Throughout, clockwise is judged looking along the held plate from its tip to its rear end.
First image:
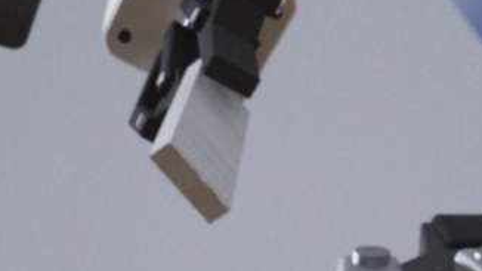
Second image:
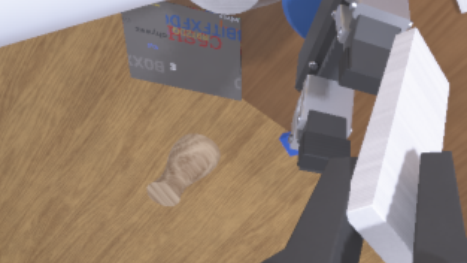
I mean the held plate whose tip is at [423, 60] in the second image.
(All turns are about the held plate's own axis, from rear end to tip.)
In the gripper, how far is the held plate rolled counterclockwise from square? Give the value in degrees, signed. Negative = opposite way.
-22
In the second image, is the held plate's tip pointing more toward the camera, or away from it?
Away
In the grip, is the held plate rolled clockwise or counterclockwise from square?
Clockwise
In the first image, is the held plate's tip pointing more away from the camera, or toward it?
Toward
